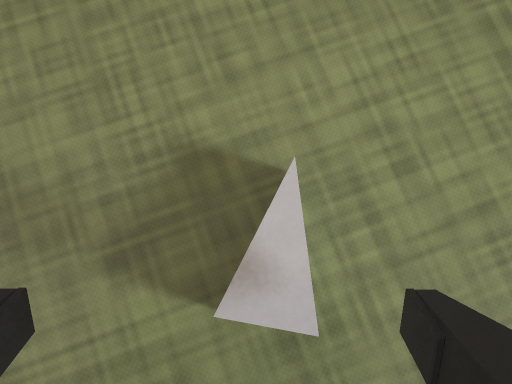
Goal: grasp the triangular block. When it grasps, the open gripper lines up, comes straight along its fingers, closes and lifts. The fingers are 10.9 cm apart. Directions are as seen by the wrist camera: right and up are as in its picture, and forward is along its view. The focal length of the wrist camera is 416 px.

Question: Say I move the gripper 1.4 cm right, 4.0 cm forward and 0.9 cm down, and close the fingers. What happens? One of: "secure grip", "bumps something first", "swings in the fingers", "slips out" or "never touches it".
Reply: secure grip

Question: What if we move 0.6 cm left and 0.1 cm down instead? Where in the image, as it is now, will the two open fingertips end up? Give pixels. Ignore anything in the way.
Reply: [12, 314] and [383, 314]
